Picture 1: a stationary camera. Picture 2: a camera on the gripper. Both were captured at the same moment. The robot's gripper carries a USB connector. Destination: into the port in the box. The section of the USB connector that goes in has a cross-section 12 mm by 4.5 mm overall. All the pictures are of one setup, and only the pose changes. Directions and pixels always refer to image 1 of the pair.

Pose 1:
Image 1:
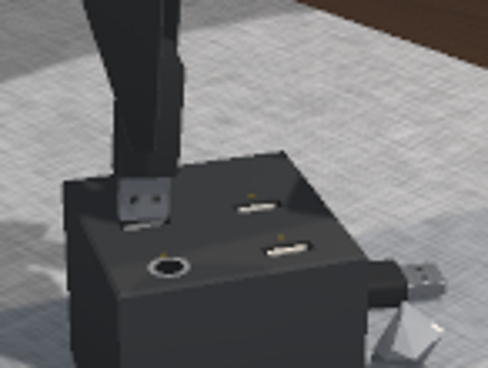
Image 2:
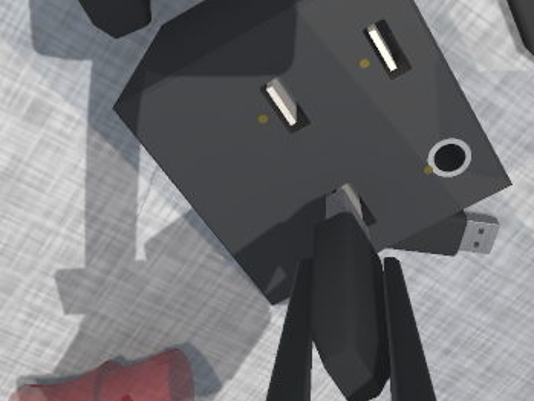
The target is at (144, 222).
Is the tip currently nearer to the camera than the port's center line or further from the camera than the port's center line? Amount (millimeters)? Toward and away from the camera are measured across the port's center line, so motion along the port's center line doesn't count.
Further, 1.7 mm
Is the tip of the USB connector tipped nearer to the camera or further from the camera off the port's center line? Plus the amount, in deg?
Nearer, 2.8°
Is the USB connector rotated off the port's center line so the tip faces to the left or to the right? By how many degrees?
Left, 4.9°
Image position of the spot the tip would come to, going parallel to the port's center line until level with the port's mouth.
(142, 219)
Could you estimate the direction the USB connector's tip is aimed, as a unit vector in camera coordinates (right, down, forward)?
[-0.09, 0.93, 0.35]

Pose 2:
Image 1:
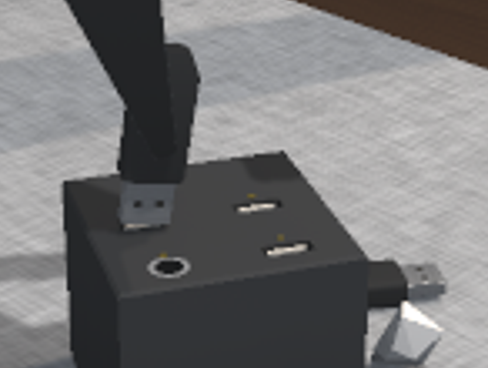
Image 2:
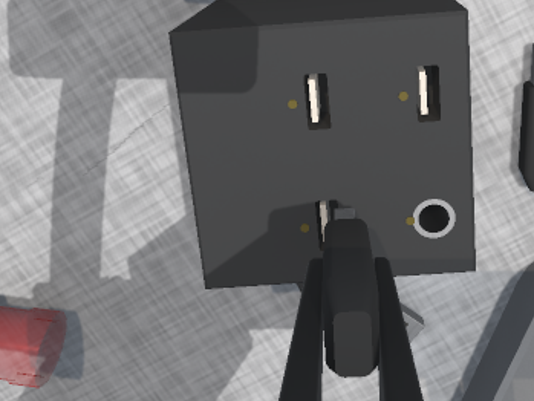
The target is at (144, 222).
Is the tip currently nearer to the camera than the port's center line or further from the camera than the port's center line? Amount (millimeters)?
Nearer, 3.9 mm
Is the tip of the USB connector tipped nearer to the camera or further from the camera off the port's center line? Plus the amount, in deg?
0.0°
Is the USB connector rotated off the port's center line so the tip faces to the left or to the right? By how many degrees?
Left, 9.2°
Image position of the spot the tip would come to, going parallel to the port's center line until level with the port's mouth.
(144, 229)
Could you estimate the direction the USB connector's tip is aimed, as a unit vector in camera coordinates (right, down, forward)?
[-0.17, 0.91, 0.38]

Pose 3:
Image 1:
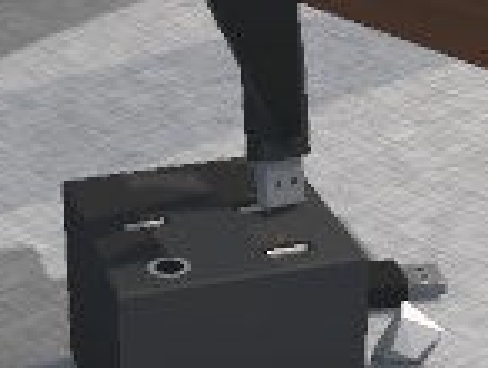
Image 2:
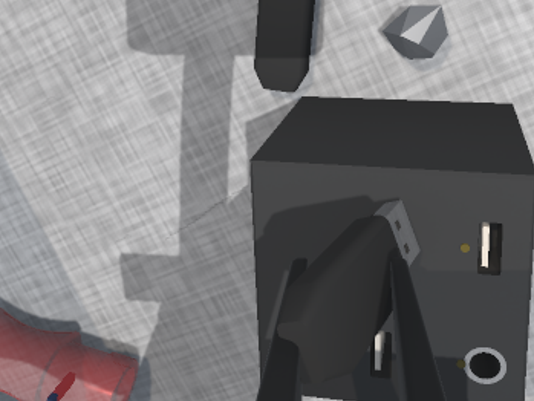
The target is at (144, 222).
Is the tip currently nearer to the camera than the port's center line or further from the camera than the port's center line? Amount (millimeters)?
Further, 4.7 mm
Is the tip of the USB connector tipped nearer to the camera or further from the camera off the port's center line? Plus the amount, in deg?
Nearer, 15.7°
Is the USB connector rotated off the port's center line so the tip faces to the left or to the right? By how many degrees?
Right, 3.2°
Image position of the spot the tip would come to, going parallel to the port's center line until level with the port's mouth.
(281, 211)
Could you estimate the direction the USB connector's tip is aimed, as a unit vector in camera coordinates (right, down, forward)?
[0.06, 0.99, 0.15]

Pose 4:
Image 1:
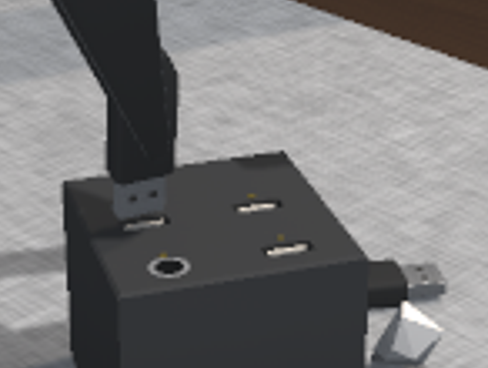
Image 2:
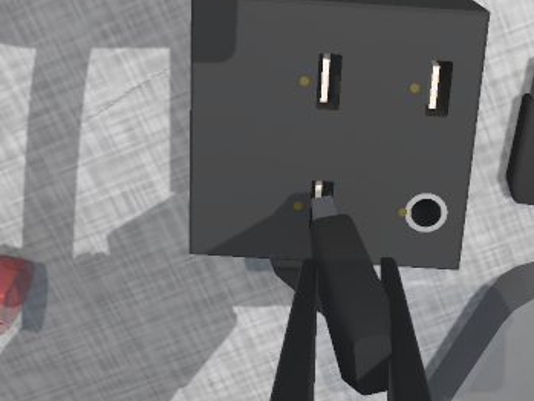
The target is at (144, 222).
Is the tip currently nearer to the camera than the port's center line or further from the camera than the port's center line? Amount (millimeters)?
Nearer, 1.0 mm
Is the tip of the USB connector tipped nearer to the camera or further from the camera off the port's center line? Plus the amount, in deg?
Further, 11.2°
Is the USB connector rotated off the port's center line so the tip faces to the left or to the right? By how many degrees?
Left, 3.3°
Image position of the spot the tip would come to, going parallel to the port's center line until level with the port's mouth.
(139, 224)
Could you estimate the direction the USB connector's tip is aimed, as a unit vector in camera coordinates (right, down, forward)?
[-0.09, 0.82, 0.57]

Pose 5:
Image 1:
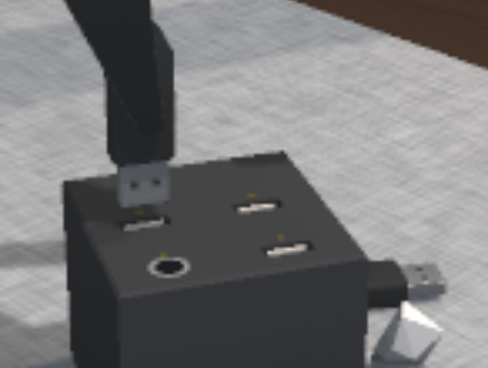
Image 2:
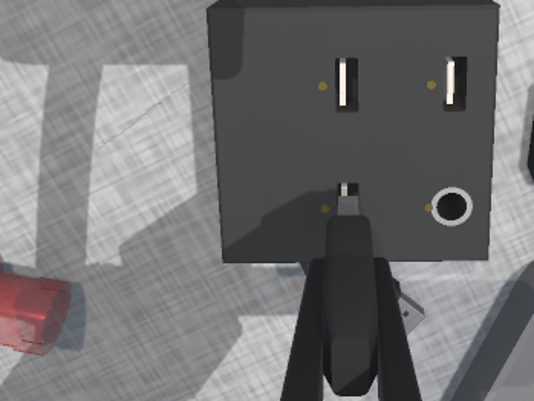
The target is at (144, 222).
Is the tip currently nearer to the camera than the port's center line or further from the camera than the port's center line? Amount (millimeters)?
0.0 mm
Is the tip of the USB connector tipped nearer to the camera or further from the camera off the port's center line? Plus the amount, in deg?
0.0°
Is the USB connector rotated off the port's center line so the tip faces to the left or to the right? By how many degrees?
0.0°
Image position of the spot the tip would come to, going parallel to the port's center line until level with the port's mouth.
(144, 222)
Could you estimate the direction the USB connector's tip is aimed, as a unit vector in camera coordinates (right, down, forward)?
[-0.01, 0.91, 0.41]
